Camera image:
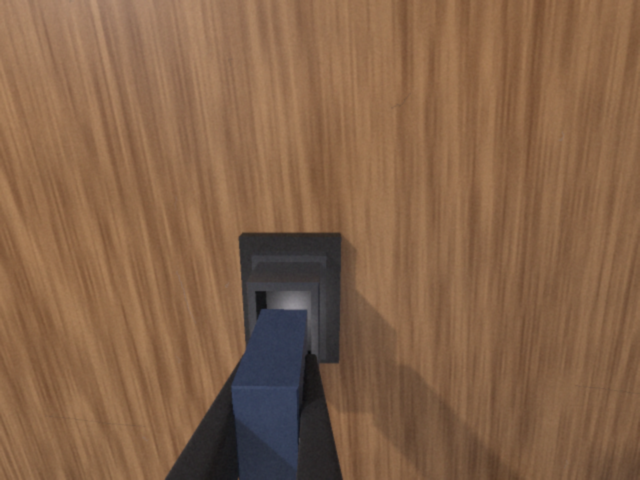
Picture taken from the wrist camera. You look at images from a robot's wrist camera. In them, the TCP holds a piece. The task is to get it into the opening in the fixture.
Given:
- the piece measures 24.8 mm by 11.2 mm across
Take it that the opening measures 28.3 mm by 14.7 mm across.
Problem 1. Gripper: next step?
It's lined up and straight, so guide it straight in.

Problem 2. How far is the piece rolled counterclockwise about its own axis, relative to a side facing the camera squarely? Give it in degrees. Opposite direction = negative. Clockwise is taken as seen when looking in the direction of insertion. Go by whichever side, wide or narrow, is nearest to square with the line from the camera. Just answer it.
11

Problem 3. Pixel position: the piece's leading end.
(285, 353)

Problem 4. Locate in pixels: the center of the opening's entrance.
(284, 339)

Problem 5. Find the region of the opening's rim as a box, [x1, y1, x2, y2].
[255, 291, 311, 383]

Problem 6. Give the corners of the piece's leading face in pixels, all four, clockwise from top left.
(261, 308), (307, 308), (308, 394), (266, 393)

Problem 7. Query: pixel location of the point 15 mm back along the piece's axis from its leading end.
(277, 394)

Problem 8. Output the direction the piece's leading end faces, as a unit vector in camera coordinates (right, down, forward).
[0.01, -0.26, 0.96]

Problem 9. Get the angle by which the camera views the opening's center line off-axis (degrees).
32°

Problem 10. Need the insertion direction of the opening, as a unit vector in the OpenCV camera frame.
[0.00, -0.26, 0.97]

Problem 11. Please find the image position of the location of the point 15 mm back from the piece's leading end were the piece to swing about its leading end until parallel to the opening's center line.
(278, 394)

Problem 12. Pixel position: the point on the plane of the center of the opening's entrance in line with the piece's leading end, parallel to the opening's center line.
(288, 338)
